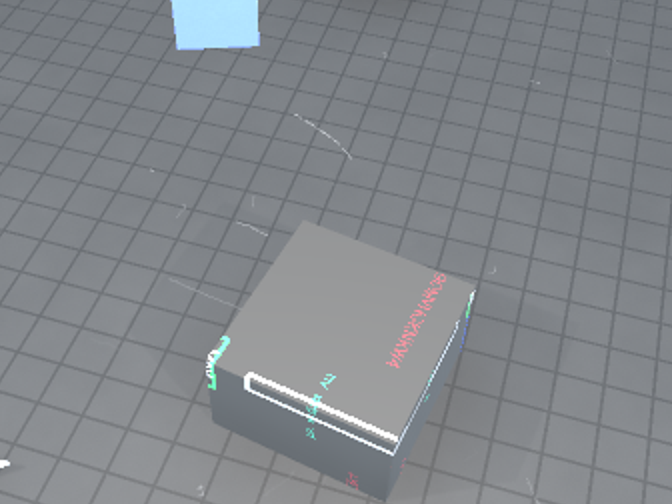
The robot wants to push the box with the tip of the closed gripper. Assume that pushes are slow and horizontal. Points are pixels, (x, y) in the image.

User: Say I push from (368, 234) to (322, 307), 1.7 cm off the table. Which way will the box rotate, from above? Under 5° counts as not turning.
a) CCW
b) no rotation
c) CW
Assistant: a
